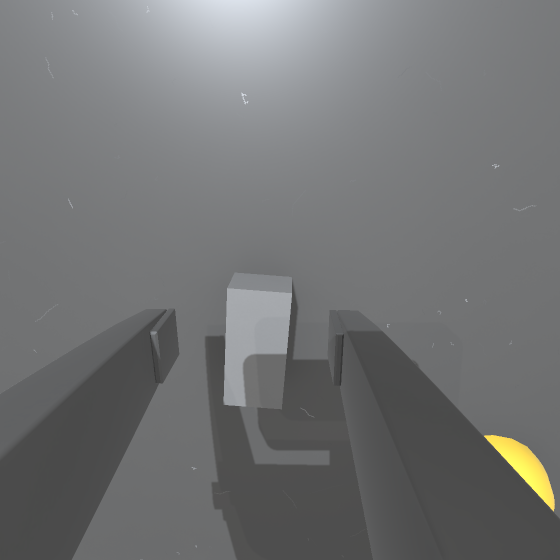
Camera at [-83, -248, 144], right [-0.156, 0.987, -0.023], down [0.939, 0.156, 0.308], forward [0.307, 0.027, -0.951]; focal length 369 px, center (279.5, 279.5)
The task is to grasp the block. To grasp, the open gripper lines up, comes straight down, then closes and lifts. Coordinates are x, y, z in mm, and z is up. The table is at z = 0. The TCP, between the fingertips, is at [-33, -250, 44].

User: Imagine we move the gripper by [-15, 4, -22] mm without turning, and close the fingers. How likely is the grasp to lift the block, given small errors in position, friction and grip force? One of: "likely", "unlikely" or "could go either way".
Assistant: unlikely

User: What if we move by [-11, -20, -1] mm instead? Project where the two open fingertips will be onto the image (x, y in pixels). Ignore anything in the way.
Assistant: [112, 286] and [266, 287]

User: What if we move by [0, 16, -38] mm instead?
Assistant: [243, 295] and [357, 296]

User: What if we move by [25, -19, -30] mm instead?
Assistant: [146, 346] and [259, 347]

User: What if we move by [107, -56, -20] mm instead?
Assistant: [46, 512] and [148, 514]

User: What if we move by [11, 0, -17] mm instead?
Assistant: [189, 337] and [317, 338]

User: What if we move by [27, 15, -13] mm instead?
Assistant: [223, 390] and [349, 392]
